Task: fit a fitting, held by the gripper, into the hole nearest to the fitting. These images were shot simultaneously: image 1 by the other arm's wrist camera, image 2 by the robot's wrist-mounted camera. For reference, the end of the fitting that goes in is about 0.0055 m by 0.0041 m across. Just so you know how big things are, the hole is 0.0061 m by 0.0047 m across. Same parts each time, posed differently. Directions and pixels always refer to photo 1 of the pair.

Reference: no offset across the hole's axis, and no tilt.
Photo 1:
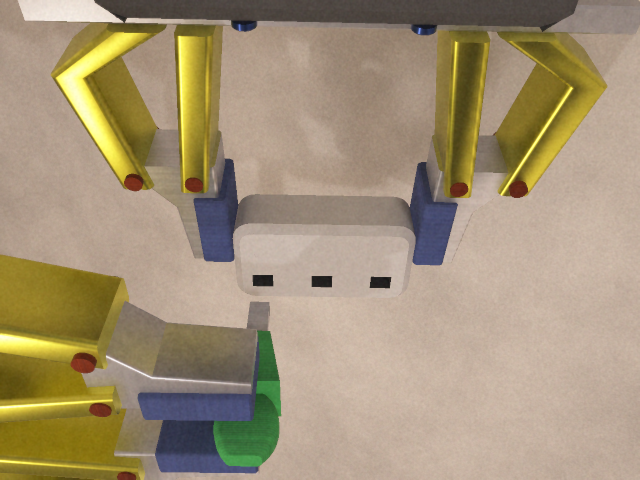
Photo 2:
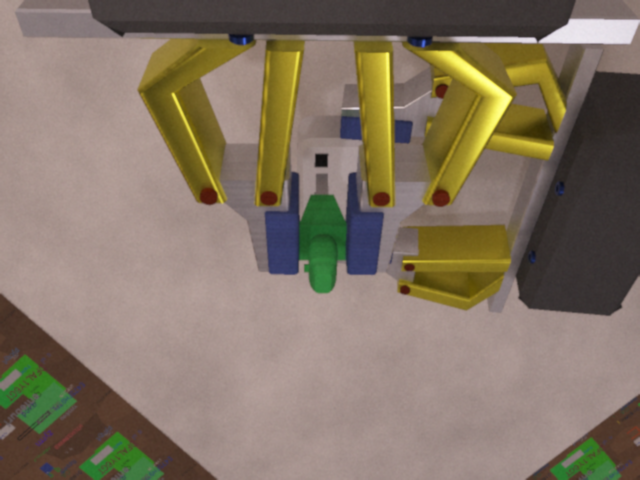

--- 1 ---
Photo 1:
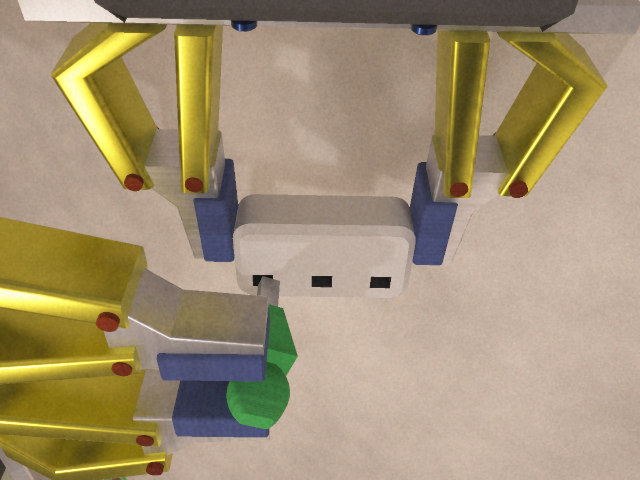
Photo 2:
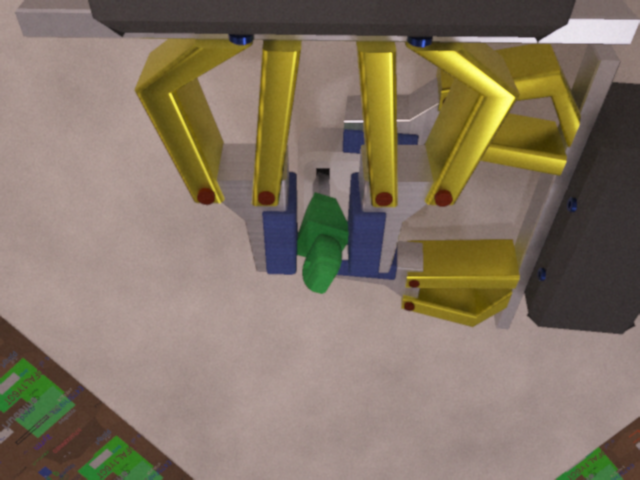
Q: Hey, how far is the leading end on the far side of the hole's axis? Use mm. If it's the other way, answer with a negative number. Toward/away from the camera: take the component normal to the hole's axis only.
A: +0.5
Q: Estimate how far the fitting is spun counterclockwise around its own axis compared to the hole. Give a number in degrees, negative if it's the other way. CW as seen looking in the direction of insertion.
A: -21
